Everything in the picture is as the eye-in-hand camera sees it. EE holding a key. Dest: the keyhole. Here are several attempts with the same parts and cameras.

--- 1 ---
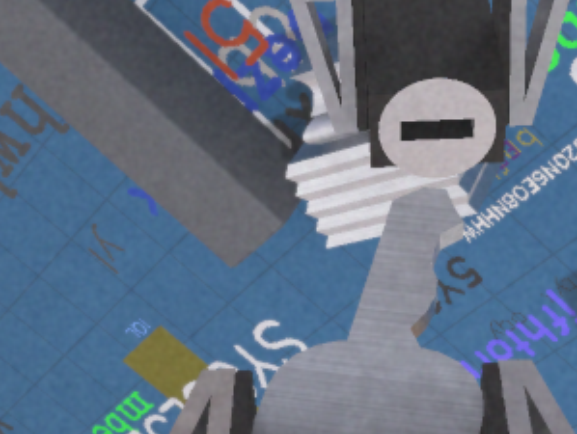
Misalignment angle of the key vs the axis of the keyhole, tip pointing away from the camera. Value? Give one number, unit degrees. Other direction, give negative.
2
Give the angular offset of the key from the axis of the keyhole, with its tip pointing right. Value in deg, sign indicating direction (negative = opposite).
13
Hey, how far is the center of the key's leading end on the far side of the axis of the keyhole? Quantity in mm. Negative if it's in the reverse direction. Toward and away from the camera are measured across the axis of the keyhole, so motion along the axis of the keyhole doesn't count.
-3.1
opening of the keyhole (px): x=437, y=129
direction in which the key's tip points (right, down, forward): [0.18, -0.63, 0.75]
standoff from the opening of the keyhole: 17.8 mm

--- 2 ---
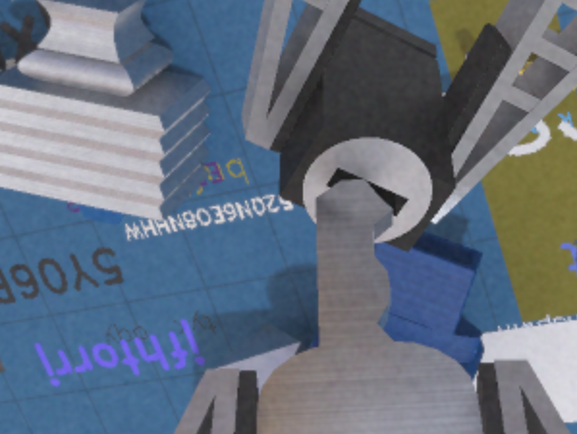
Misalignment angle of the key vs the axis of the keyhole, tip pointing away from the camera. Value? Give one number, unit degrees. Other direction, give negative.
-1
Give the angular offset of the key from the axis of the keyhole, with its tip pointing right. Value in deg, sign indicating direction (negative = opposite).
-1
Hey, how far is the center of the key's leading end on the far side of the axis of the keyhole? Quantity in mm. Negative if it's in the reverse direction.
-1.2
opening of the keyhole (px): x=367, y=192
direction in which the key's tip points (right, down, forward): [-0.06, -0.66, 0.75]
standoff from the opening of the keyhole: 0.7 mm

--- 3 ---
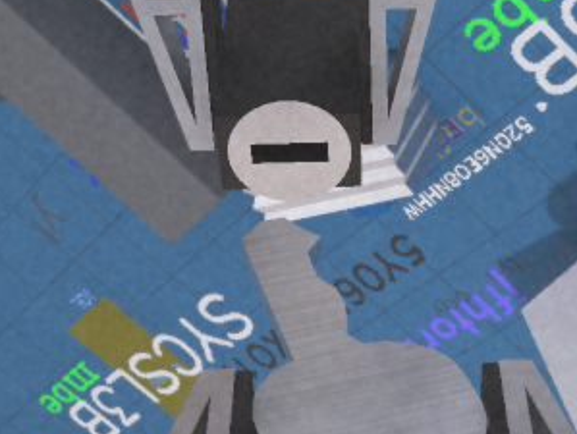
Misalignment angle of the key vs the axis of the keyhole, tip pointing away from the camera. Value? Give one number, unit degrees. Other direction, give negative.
10
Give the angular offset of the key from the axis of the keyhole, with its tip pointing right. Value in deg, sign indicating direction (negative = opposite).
-15
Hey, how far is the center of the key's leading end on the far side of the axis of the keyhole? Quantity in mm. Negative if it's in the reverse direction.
1.7
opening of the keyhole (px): x=289, y=152
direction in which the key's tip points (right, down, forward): [-0.31, -0.53, 0.79]
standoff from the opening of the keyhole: 11.6 mm

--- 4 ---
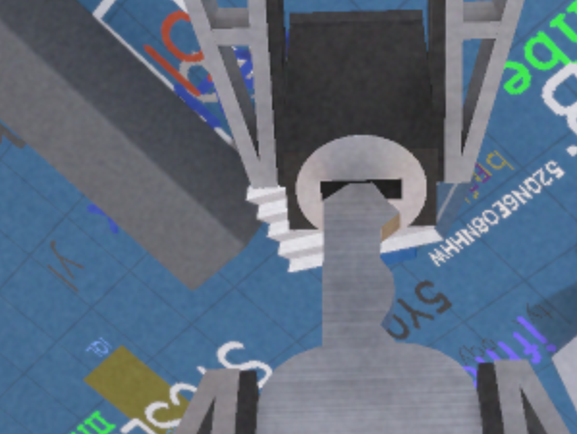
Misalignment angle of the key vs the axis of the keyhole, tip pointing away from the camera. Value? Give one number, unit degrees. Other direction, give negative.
0
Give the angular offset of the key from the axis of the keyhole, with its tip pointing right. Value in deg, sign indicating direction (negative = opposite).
0
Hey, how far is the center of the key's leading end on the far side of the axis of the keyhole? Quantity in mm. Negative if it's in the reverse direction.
0.0
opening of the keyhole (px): x=361, y=190
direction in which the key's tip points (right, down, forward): [-0.04, -0.65, 0.76]
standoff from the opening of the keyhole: 0.2 mm

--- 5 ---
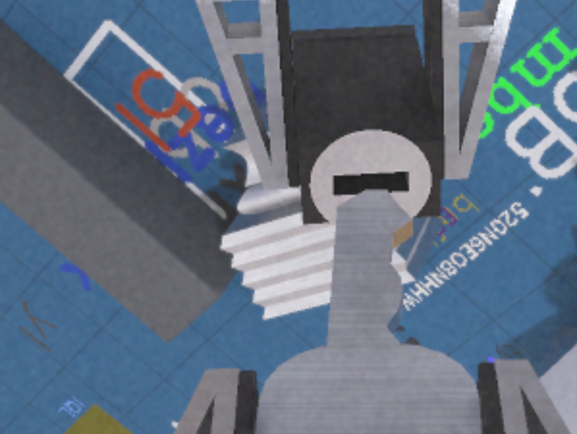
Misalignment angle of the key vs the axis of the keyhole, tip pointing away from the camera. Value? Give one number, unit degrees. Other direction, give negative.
-1
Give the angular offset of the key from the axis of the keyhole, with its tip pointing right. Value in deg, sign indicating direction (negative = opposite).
6
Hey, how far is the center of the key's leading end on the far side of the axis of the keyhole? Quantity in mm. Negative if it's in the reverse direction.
-3.7
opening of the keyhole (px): x=370, y=183
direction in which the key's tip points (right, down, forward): [0.01, -0.63, 0.78]
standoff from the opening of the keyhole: 9.2 mm
